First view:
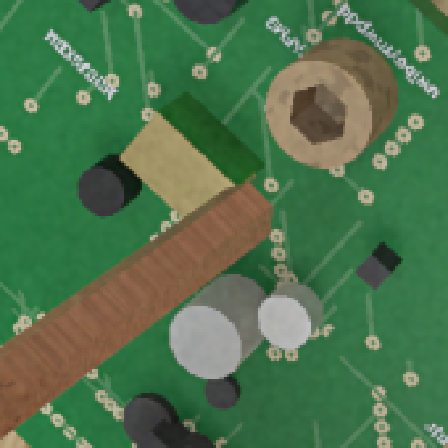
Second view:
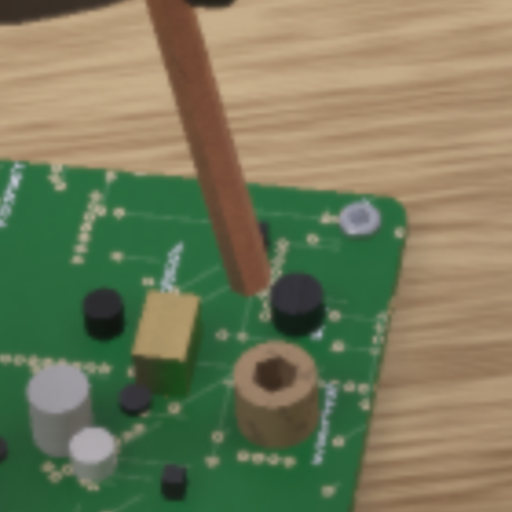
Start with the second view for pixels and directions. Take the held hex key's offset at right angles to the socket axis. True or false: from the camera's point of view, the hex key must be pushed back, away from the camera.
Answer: True
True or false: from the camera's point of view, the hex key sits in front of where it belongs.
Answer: True
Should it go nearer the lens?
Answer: No
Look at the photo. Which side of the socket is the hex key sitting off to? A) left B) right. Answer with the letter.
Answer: A
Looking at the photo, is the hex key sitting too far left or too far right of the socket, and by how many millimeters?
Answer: Too far left, 1.7 mm
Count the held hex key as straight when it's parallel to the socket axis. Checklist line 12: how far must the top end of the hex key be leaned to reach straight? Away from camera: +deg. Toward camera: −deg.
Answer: -7°
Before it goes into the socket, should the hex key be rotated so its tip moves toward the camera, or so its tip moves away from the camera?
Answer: It should be rotated so its tip moves away from the camera.
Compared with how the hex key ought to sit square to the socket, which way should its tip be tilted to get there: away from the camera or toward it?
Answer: Away from the camera
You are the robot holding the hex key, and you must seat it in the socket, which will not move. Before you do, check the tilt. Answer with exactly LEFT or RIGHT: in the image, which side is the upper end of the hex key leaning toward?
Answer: LEFT
